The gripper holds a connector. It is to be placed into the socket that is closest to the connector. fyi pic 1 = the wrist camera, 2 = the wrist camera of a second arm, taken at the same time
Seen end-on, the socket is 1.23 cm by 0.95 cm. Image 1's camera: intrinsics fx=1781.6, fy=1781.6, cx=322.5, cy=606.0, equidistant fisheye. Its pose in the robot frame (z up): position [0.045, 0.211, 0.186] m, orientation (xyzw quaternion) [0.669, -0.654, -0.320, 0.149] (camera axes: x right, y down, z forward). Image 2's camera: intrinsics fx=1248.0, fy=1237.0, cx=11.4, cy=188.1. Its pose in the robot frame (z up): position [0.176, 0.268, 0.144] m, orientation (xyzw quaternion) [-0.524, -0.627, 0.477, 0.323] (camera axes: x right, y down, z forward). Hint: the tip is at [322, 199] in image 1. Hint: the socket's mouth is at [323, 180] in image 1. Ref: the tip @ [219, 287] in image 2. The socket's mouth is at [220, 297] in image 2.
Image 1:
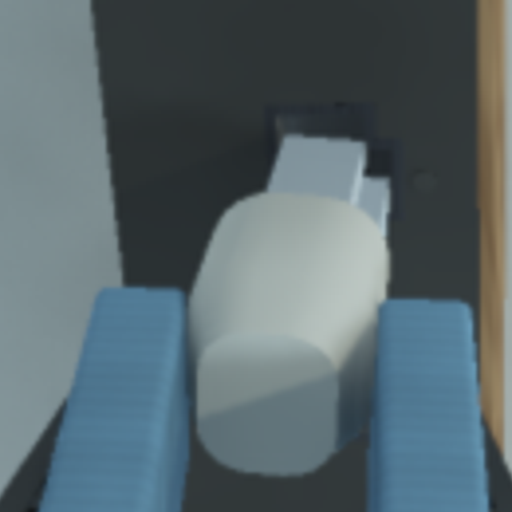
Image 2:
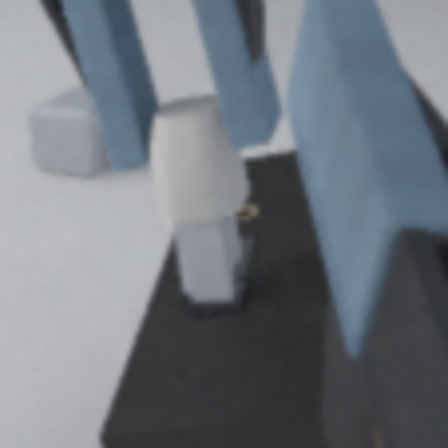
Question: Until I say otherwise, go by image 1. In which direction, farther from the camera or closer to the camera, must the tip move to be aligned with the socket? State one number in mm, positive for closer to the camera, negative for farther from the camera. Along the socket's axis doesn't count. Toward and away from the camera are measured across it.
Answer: 1

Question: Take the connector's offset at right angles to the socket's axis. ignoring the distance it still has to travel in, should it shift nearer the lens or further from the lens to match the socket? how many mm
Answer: nearer the lens, 1 mm

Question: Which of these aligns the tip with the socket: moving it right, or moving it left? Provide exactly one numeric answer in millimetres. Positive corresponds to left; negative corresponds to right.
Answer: 0

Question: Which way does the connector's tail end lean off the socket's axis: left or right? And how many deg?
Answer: 4° left

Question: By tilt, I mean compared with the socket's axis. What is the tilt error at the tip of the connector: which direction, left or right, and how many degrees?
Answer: Right, 4°
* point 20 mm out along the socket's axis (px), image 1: [308, 293]
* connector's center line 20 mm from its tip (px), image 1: [291, 314]
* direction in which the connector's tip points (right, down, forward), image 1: [0.12, -0.63, 0.77]
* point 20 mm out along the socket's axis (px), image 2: [194, 190]
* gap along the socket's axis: 1 mm
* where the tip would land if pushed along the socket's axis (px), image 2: [221, 294]
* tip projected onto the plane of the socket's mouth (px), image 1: [323, 192]

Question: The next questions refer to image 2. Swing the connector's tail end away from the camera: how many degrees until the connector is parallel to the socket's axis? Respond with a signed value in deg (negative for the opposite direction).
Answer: 1
